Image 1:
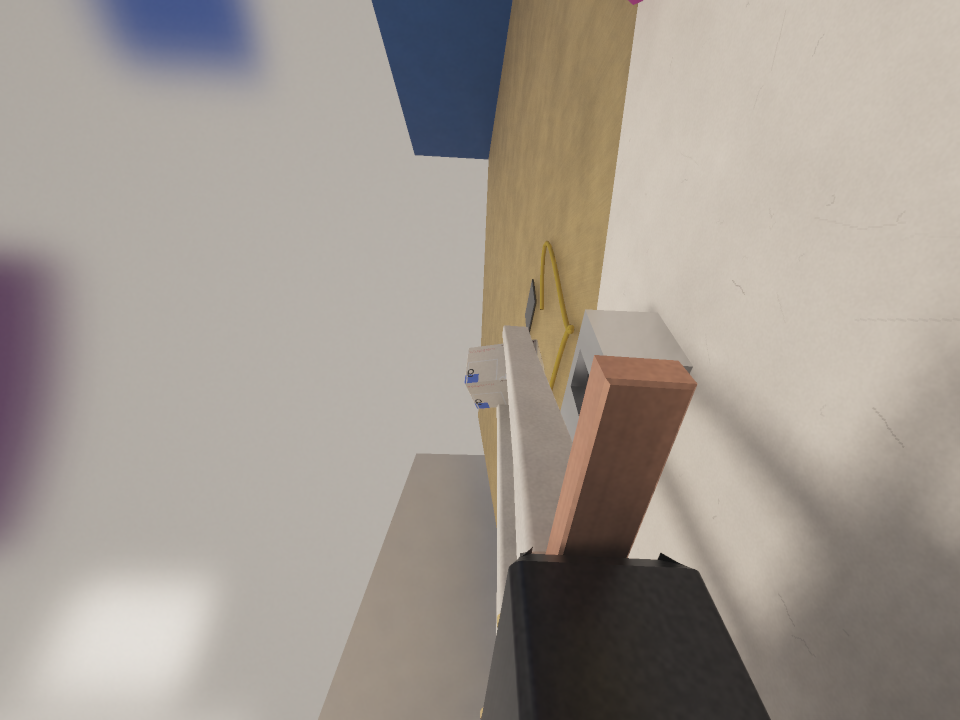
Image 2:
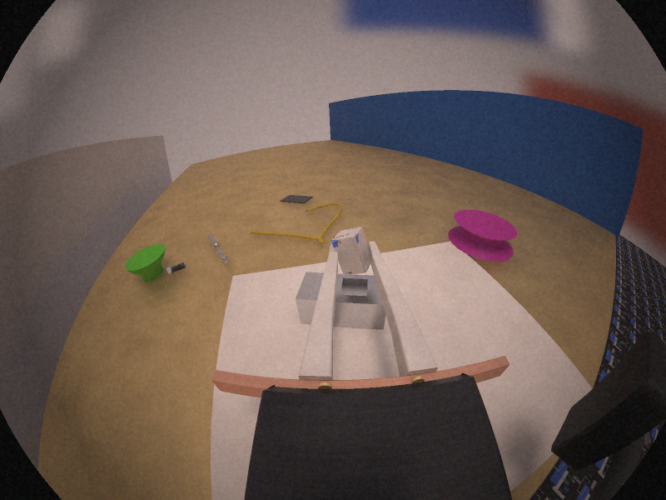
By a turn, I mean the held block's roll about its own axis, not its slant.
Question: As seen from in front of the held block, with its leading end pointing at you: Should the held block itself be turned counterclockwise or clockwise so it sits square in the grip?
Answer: clockwise
